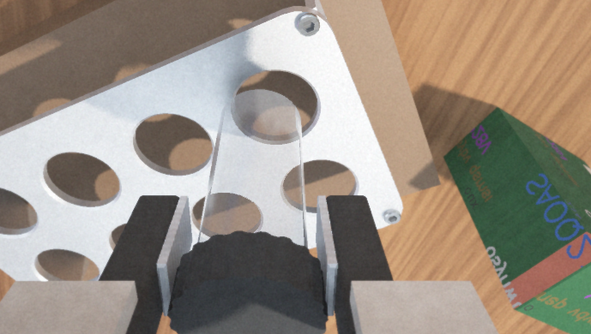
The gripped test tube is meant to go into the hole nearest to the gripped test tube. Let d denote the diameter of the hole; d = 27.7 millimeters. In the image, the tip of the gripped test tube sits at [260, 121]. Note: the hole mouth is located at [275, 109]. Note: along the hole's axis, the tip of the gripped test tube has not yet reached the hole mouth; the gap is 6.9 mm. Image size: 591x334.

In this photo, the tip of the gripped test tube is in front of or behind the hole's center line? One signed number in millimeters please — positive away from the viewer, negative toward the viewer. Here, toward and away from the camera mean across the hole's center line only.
0.3
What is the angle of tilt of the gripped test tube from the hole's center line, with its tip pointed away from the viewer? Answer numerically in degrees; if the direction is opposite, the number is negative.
-1.6
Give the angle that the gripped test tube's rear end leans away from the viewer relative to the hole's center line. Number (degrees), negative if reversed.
1.6
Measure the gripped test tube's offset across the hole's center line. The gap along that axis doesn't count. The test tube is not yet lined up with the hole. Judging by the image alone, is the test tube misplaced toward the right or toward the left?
Toward the left
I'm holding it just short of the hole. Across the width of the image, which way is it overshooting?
To the left.
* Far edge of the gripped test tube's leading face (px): [260, 149]
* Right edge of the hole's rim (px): [318, 110]
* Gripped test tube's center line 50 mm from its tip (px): [252, 252]
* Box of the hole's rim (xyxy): [233, 72, 318, 142]
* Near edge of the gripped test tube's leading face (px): [261, 91]
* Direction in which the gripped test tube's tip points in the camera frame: [0.01, -0.61, 0.79]
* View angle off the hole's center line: 33.6°
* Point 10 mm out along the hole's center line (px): [275, 127]
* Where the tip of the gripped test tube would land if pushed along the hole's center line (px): [261, 109]
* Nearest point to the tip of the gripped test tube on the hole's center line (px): [275, 121]
